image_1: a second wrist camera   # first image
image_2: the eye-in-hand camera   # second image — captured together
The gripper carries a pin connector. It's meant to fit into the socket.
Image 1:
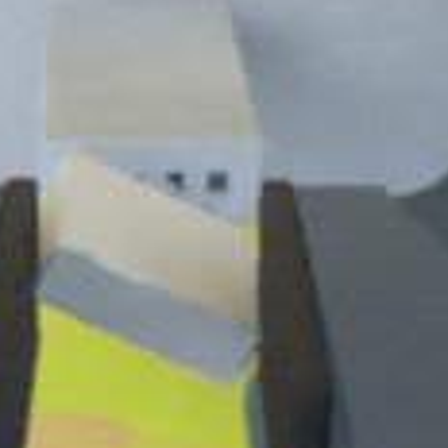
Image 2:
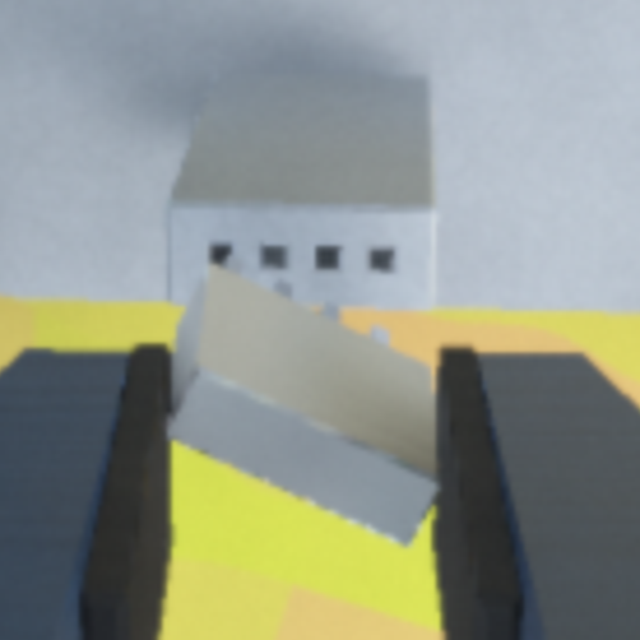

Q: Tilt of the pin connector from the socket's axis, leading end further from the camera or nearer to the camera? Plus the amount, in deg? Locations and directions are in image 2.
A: Nearer, 1°
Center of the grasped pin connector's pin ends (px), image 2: [305, 299]
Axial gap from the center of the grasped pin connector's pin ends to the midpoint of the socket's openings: 3 mm
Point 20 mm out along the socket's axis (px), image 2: [283, 370]
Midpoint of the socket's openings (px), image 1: [152, 183]
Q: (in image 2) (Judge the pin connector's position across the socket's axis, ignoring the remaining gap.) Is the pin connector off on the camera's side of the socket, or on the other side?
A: the other side
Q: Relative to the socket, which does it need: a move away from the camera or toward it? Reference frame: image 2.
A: toward
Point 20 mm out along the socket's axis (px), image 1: [165, 296]
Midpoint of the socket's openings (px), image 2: [300, 257]
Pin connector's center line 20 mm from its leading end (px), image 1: [147, 288]
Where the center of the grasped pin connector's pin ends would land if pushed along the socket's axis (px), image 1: [146, 162]
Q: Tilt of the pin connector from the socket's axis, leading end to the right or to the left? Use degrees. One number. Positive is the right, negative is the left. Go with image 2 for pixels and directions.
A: -3
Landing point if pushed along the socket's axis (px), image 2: [307, 283]
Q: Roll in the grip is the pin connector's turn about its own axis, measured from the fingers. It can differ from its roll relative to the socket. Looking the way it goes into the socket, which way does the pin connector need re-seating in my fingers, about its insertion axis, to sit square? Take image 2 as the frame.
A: Counterclockwise
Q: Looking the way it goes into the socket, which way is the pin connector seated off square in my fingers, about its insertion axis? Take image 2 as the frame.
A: Clockwise
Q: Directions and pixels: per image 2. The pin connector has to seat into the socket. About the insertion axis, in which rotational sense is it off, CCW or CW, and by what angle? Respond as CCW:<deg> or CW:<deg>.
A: CW:26
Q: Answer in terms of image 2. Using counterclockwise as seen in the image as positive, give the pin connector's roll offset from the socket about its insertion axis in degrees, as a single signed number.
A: -26
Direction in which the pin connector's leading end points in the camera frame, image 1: [-0.02, -0.32, 0.95]
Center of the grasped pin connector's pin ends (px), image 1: [148, 177]
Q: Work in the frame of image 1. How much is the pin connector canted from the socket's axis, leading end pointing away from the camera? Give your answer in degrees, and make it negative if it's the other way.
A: 1
